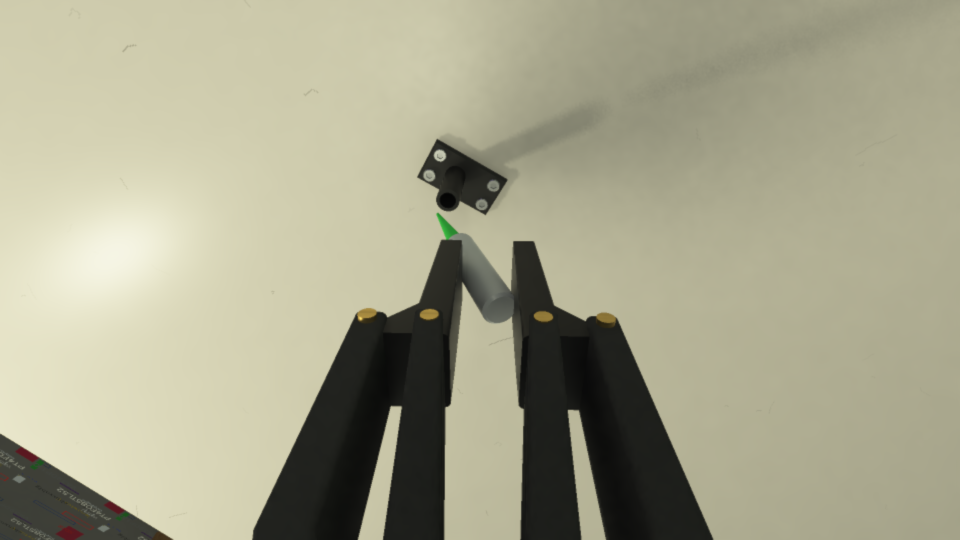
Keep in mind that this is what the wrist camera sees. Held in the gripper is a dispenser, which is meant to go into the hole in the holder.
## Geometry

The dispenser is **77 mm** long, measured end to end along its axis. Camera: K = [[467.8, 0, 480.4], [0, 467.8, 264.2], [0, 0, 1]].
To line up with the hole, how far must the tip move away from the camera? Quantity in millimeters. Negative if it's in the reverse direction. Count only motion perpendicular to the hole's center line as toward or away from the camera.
-2.4
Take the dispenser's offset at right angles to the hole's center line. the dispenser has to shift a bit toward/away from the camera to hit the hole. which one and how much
toward, 2.4 mm
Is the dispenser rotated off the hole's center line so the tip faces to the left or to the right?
left
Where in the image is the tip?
(437, 214)
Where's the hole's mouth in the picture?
(447, 200)
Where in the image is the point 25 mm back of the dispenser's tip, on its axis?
(453, 238)
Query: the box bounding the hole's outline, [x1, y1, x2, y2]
[439, 192, 456, 208]
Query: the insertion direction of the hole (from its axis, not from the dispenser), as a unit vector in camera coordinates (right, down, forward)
[0.05, -0.48, 0.87]
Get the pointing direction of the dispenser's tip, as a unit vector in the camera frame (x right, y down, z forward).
[-0.33, -0.48, 0.81]
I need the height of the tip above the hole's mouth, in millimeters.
13.1
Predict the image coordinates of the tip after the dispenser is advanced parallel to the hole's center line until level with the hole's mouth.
(441, 203)
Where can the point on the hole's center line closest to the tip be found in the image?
(444, 211)
